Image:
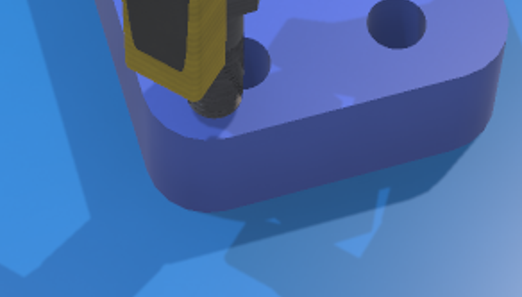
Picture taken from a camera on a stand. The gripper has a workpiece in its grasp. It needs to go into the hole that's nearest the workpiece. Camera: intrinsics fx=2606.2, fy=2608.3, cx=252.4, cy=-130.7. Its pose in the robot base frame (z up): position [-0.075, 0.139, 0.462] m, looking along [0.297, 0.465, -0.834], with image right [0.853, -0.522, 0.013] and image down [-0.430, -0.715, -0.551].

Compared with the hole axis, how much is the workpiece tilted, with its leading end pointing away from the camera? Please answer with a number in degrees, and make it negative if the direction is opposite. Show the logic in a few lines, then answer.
Leading end at (214, 94)
10 mm back along its center line: (214, 65)
If it were straight, that would be at (214, 65)
The difference has a component of 0.0 px farther from the camera
At about 5.22 px/mm, that's 0.0 / 5.22 = 0.0 mm
Its back end leans asin(0.0 / 10) = 0° that way
Answer: 0

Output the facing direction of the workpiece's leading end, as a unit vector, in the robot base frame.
[0.00, 0.00, -1.00]

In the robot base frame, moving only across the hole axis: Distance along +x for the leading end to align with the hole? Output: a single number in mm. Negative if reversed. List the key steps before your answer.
Move right ≈ 4.5 mm, along [0.85, -0.52, 0.00]
Move farther from the camera ≈ 7.6 mm, along [0.52, 0.85, 0.00]
x: 4.5 × 0.85 + 7.6 × 0.52 = 7.8 mm
Answer: 7.8

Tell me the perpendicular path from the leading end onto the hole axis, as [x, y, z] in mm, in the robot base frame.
[7.8, 4.2, 0.0]

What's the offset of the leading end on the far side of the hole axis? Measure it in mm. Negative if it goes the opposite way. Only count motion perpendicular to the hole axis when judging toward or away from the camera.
-7.6

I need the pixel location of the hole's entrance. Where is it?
(240, 63)

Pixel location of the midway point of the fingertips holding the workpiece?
(217, 2)

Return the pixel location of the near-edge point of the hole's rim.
(240, 89)

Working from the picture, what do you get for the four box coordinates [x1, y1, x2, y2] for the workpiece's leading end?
[186, 70, 242, 119]

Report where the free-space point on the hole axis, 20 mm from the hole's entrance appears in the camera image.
(241, 4)

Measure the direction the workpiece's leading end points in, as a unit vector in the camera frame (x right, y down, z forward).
[-0.01, 0.55, 0.83]

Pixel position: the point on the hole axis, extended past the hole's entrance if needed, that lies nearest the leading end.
(240, 55)

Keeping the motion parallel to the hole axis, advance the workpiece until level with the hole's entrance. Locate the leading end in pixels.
(214, 101)

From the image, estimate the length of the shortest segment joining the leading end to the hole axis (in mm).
8.8 mm
